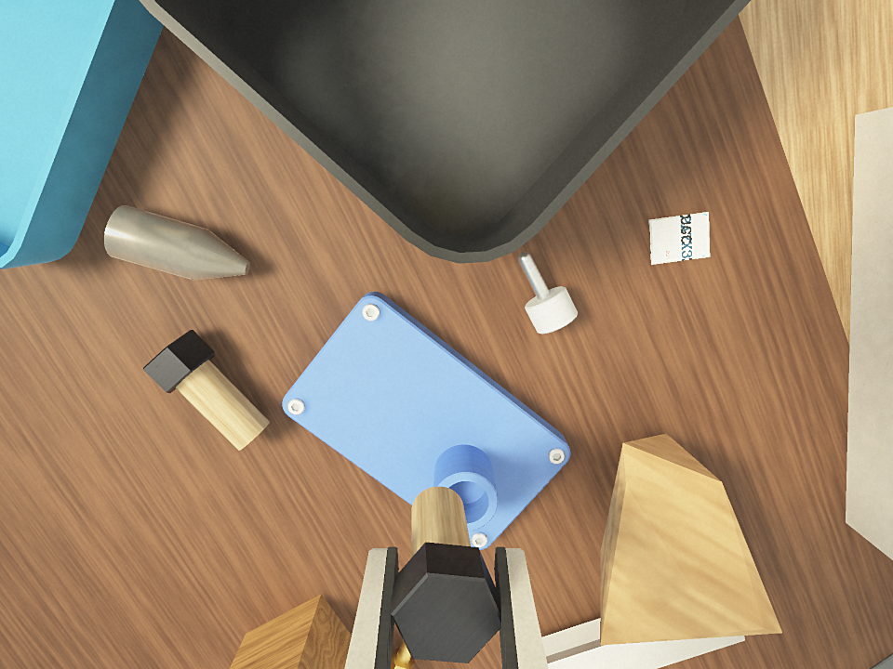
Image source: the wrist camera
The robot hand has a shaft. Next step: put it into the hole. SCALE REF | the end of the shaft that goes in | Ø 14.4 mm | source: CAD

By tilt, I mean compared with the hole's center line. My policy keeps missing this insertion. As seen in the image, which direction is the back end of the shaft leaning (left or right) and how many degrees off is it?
Right, 4 degrees
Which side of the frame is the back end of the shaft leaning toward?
Right
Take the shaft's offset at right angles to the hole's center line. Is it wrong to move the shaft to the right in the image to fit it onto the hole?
No
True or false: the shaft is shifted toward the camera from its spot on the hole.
True
